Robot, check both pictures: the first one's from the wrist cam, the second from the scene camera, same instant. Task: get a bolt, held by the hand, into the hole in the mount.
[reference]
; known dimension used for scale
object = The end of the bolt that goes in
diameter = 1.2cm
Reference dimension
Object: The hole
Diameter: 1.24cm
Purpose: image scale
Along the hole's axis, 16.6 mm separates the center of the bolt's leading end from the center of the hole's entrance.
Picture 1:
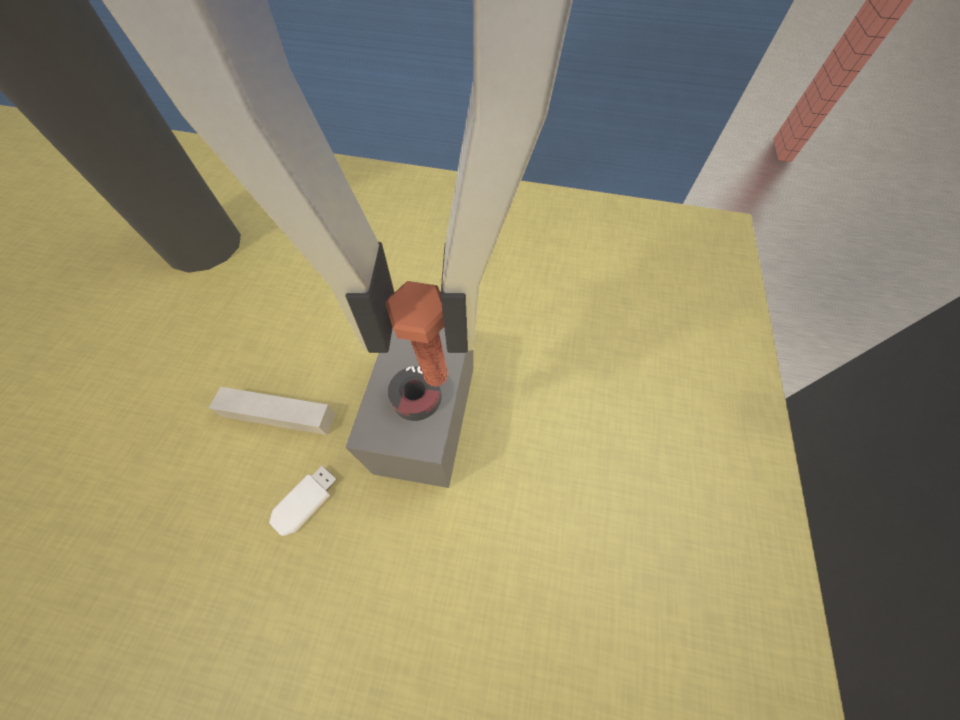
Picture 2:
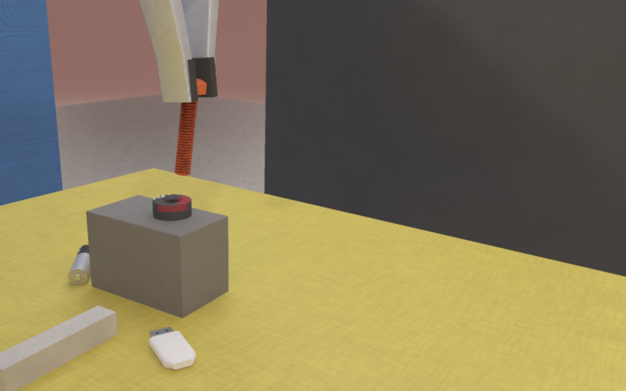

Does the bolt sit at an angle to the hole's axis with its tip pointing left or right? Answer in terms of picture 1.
right
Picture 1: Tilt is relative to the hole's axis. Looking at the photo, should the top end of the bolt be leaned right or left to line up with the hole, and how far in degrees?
Right, 2°
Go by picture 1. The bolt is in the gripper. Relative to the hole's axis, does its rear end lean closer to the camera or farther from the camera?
closer
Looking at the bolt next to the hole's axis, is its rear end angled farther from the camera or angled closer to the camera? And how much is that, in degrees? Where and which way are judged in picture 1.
closer, 7 degrees
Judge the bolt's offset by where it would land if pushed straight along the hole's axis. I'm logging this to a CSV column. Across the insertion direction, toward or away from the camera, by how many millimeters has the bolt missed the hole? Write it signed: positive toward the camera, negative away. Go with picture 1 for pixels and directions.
4.8
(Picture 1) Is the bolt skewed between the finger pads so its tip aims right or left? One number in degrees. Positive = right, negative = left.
0
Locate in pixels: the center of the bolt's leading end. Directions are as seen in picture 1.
(436, 375)
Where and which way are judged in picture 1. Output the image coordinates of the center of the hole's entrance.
(413, 388)
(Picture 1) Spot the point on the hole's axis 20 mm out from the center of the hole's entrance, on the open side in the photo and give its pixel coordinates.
(407, 371)
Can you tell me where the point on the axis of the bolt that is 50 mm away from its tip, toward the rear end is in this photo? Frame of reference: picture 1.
(423, 330)
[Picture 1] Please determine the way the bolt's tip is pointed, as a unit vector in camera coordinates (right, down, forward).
[-0.01, 0.38, 0.93]
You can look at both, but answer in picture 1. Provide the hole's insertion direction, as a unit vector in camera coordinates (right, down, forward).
[0.00, 0.50, 0.87]
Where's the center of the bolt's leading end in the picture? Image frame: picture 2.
(182, 173)
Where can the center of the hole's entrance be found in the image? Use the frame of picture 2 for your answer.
(172, 199)
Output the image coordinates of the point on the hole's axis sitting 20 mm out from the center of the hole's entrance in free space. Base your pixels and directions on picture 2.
(171, 172)
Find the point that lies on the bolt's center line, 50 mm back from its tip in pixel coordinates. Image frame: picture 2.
(188, 106)
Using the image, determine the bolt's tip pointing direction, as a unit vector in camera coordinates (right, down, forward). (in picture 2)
[-0.16, 0.93, 0.33]
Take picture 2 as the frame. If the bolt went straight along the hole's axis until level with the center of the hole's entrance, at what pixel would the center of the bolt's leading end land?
(182, 194)
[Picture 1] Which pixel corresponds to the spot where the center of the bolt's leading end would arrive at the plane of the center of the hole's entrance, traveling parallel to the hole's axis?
(439, 389)
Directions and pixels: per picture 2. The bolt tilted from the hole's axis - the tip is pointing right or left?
left
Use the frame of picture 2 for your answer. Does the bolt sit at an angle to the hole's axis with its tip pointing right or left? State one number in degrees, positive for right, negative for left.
-7
